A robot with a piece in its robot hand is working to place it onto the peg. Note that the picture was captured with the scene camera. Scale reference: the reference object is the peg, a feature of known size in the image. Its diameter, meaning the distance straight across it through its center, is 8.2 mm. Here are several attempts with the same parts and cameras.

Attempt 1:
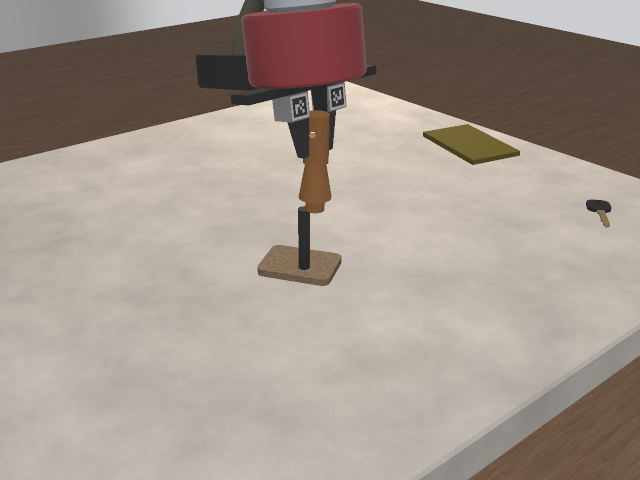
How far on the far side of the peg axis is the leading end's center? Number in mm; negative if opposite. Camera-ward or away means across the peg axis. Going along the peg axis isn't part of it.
-4
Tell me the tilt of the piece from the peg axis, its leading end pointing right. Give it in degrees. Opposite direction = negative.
-0.8
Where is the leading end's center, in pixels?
(314, 209)
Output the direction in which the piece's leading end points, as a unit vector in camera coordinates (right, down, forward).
[-0.02, 0.90, 0.43]

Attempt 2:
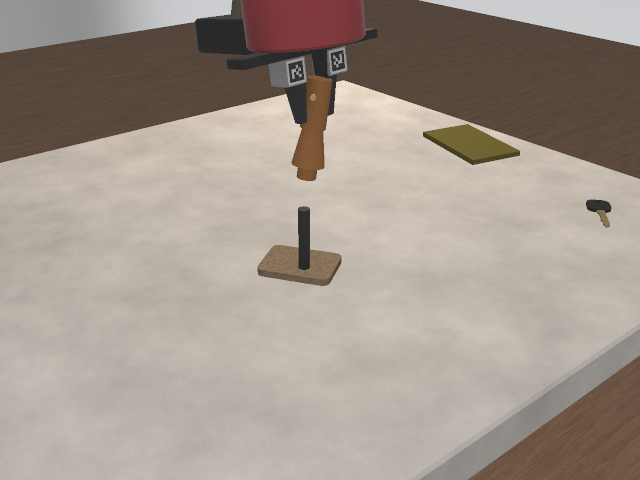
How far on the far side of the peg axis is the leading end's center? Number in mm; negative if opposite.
-1
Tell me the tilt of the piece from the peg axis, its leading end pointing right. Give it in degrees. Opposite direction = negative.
-7.3
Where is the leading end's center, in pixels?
(306, 178)
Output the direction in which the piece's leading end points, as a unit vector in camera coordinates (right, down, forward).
[-0.13, 0.93, 0.35]

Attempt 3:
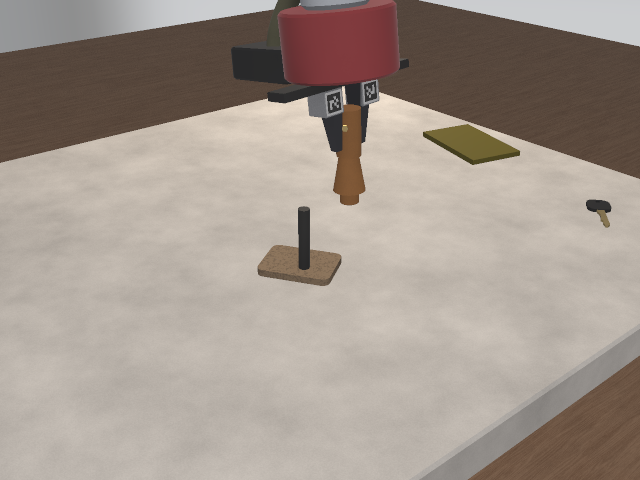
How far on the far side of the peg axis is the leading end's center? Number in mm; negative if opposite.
10
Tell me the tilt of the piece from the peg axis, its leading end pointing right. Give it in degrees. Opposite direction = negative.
2.1
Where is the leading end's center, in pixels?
(349, 201)
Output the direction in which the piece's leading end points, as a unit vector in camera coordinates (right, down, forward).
[0.03, 0.90, 0.43]

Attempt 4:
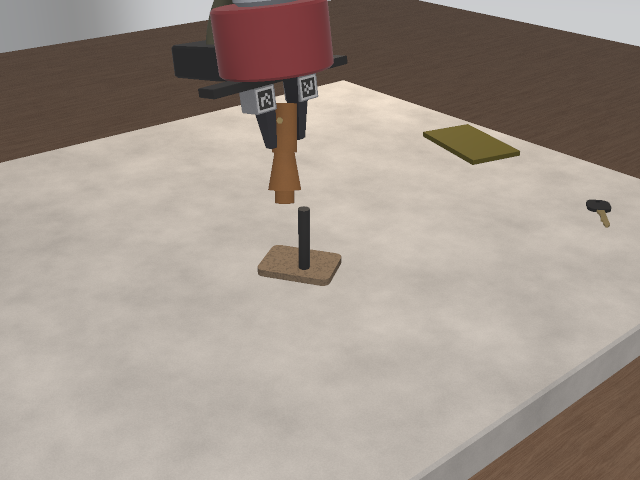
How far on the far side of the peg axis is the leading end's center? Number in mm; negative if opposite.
0
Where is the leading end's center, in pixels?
(284, 203)
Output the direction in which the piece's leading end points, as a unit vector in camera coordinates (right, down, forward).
[0.00, 0.99, 0.14]

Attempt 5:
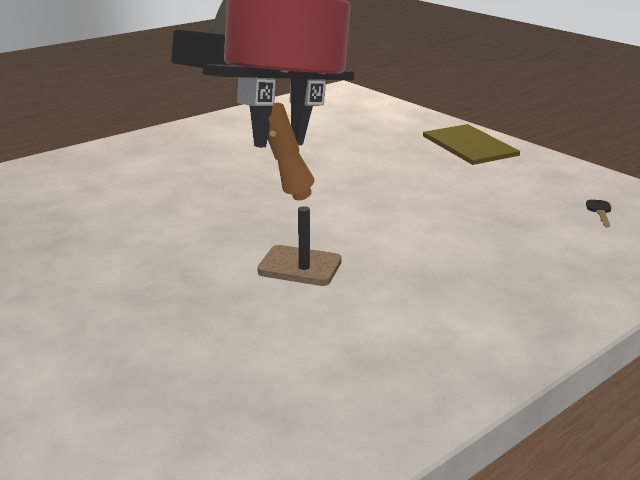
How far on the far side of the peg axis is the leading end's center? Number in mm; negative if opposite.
-4
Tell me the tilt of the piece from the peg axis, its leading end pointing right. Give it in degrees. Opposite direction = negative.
16.8
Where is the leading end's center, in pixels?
(302, 194)
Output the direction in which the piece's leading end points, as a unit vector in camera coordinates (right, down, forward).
[0.28, 0.75, 0.60]
